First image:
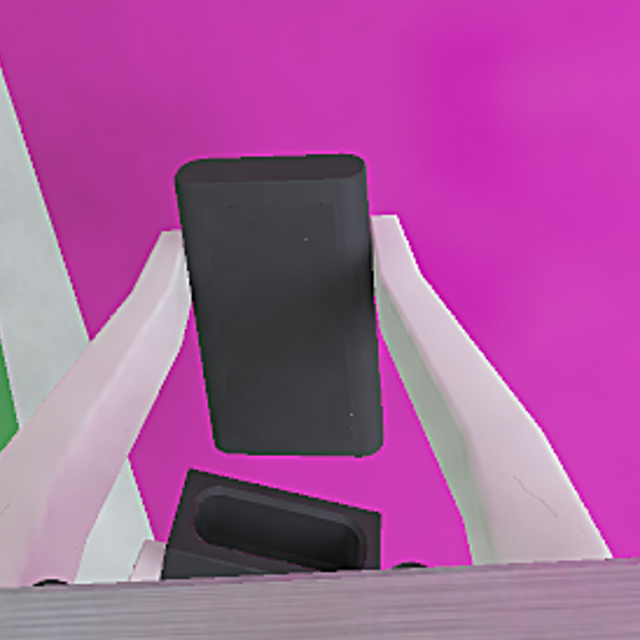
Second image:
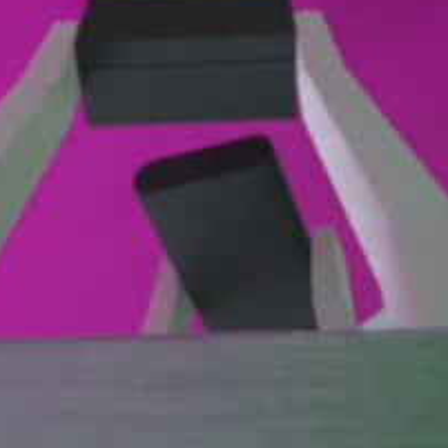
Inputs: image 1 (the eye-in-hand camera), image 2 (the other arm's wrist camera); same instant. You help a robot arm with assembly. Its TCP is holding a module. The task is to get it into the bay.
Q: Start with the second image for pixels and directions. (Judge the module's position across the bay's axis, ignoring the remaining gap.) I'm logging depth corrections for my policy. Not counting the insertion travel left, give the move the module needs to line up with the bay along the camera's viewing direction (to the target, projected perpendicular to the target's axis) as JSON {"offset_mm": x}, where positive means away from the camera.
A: {"offset_mm": -4.0}
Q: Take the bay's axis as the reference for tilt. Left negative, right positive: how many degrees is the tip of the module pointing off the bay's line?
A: -15°
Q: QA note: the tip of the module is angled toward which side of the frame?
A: Left
